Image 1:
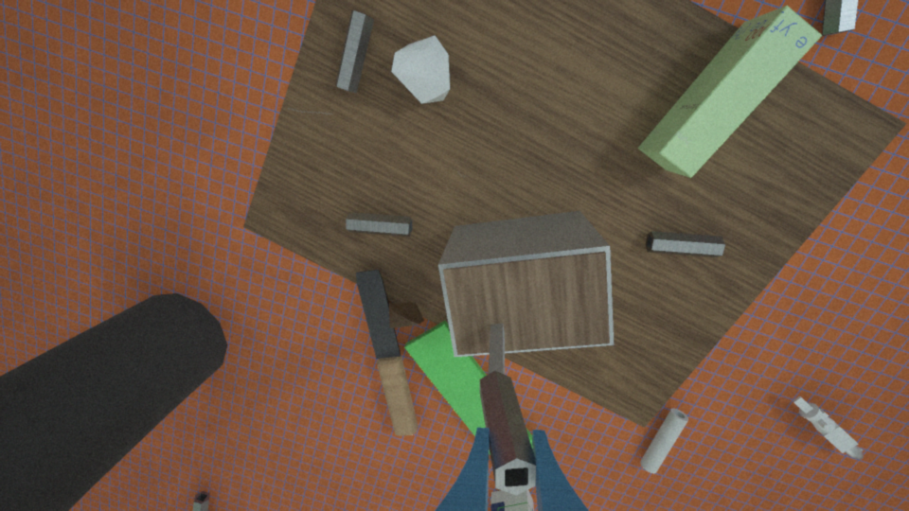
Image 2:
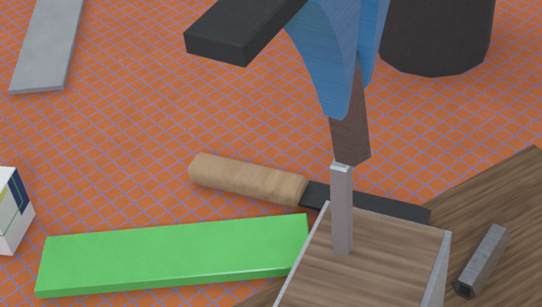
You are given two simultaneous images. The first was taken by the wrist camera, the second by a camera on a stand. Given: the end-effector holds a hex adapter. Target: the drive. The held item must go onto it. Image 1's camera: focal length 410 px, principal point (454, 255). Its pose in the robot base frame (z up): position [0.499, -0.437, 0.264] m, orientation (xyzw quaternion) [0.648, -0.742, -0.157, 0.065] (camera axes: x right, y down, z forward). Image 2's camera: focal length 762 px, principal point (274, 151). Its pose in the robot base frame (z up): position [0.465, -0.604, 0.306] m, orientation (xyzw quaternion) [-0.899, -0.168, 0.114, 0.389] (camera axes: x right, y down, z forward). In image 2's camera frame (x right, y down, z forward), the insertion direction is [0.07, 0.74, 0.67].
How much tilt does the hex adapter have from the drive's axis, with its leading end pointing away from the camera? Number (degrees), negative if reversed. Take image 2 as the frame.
8

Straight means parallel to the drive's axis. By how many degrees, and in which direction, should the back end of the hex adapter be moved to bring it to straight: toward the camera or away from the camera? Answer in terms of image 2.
8°, away from the camera

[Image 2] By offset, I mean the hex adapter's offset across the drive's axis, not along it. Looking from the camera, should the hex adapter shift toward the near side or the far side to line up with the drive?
Far side

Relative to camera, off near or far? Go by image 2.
Near

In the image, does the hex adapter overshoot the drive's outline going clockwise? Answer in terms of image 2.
Yes.

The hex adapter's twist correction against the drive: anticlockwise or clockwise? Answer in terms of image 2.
The twist correction is anticlockwise.

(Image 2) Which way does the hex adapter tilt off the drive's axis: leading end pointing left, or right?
Right

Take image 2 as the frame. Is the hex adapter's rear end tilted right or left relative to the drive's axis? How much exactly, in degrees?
Left, 5°
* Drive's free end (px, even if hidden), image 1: (496, 384)
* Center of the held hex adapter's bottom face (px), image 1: (495, 385)
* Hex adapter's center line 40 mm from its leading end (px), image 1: (515, 472)
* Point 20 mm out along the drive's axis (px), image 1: (495, 419)
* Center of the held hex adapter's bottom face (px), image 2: (352, 151)
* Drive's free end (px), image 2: (340, 162)
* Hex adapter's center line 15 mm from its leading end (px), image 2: (348, 122)
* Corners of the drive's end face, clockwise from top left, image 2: (336, 155), (350, 159), (345, 169), (331, 165)
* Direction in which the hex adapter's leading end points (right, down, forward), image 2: [0.16, 0.64, 0.75]
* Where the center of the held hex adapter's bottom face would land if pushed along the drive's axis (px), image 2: (352, 165)
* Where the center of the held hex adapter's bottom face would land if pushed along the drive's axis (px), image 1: (495, 375)
